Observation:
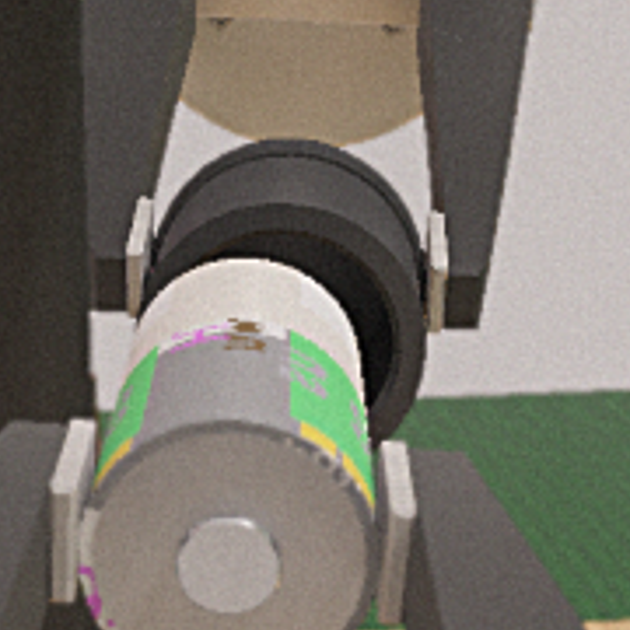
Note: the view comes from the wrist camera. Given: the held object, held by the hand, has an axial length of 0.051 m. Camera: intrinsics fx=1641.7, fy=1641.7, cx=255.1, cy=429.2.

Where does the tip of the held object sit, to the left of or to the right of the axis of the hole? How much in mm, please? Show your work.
Leading end at (244, 368), hole at (280, 347)
Gap along the axis ≈ 12.7 mm
Pushed straight in, it lands at (249, 336)
Its miss has a component of 31.4 px left
Scale that way ≈ 8.28 px/mm
Offset = 31.4 / 8.28 = 3.8 mm
Answer: left, 3.8 mm
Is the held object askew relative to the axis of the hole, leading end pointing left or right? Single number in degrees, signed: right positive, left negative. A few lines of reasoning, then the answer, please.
Leading end at (244, 368)
50 mm back along its center line: (229, 561)
If it were straight, that would be at (215, 551)
The difference has a component of 15.0 px right
At about 11.77 px/mm, that's 15.0 / 11.77 = 1.3 mm
Its rear end leans asin(1.3 / 50) = 1° that way, so its leading end points left
Answer: -1
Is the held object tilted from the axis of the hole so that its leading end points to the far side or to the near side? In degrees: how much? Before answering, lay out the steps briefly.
If it were straight, the held object would be seen about 18° from end-on
It's seen about 19° from end-on
Its rear end leans 19 - 18 = 1° to the far side, so its leading end points to the near side
Answer: near side, 1 deg
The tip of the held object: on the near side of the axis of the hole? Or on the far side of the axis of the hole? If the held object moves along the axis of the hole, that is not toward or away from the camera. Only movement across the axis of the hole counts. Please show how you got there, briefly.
Leading end at (244, 368), hole at (280, 347)
Gap along the axis ≈ 12.7 mm
Pushed straight in, it lands at (249, 336)
Its miss has a component of 7.6 px to the near side
Scale that way ≈ 7.92 px/mm
Offset = 7.6 / 7.92 = 1.0 mm
Answer: near side
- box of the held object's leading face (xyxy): [131, 258, 358, 473]
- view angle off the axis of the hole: 17 deg
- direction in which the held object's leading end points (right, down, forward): [0.02, -0.36, 0.93]
